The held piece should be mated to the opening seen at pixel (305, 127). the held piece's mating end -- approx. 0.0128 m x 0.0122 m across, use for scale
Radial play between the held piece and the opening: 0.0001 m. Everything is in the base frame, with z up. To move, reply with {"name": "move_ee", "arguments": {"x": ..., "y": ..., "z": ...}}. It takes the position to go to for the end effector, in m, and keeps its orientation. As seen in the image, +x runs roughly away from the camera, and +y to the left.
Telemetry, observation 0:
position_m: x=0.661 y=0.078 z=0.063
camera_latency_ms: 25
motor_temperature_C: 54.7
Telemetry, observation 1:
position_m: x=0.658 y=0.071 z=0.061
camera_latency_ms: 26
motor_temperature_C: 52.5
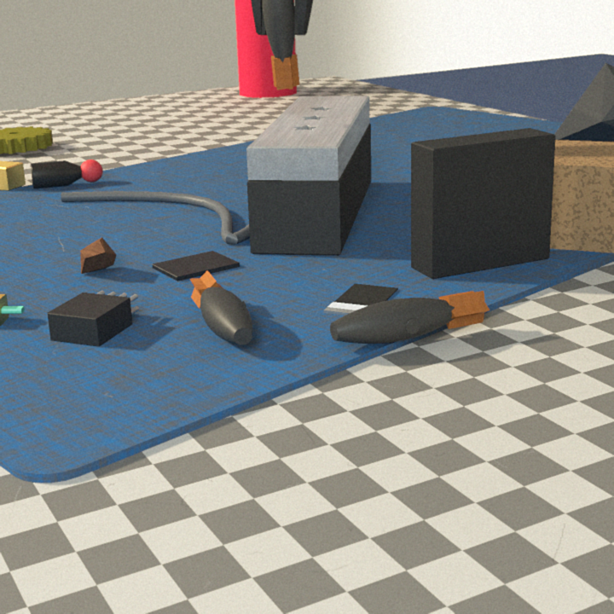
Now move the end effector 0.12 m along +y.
{"name": "move_ee", "arguments": {"x": 0.658, "y": 0.191, "z": 0.061}}

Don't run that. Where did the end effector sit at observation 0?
x=0.661 y=0.078 z=0.063
